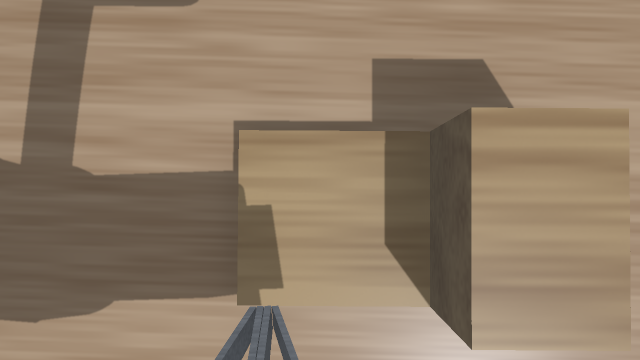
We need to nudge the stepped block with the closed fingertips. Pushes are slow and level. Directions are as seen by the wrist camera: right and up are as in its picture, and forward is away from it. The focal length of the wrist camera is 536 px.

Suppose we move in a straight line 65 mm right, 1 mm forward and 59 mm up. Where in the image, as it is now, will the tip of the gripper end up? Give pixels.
(535, 71)

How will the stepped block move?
It slides, and turns clockwise by about 25° (seen from above).

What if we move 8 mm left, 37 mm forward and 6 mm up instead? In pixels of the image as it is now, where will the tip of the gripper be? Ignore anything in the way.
(252, 266)

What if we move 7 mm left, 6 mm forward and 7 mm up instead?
(239, 282)

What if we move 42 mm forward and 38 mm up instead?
(278, 162)
